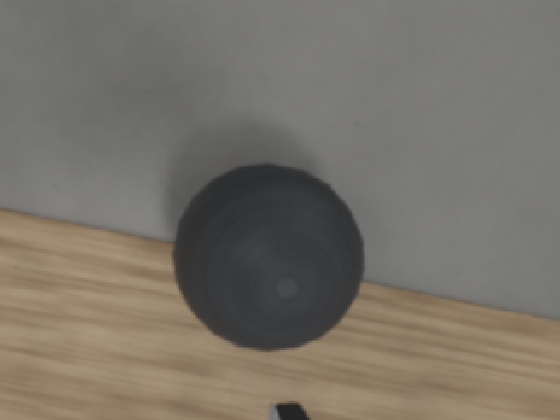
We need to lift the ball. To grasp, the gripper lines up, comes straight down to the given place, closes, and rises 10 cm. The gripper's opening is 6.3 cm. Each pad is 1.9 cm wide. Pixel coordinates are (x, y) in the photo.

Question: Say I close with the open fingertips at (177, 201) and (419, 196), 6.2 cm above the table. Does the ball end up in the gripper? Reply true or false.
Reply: false
